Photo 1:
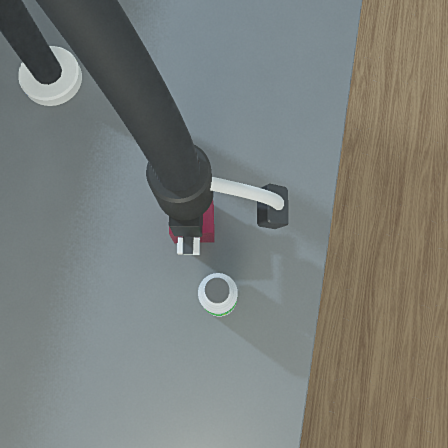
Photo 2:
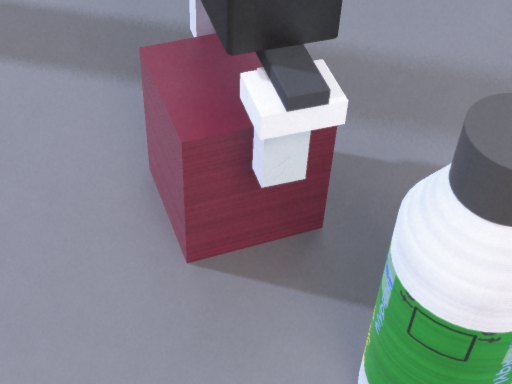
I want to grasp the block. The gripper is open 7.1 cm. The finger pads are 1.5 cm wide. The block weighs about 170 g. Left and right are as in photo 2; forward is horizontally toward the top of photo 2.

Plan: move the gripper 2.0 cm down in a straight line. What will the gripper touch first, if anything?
Nothing
